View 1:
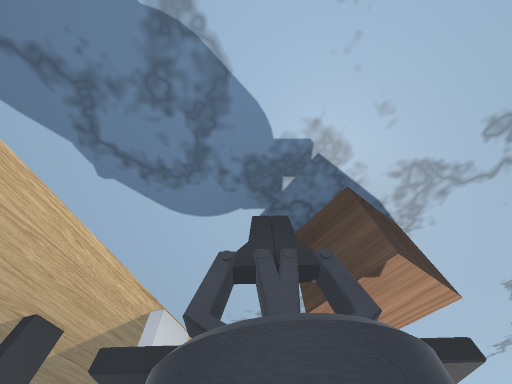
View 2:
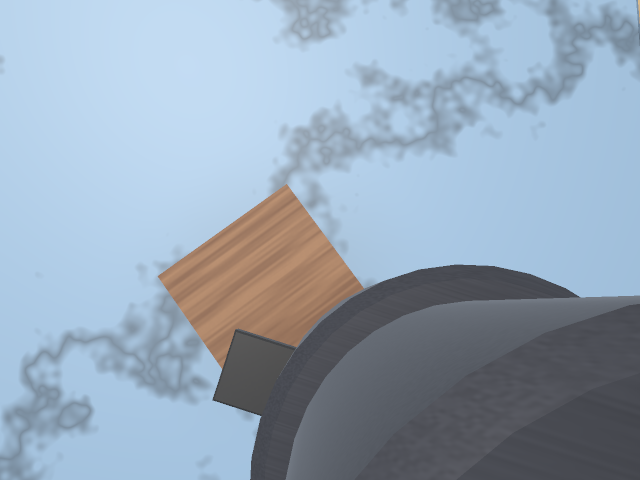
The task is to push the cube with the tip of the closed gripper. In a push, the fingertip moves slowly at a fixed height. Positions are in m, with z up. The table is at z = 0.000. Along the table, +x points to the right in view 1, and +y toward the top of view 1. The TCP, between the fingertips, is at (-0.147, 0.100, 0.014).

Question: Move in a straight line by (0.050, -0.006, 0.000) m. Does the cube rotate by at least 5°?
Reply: Yes

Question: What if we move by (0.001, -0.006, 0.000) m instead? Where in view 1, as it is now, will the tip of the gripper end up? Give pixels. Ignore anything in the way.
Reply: (270, 232)
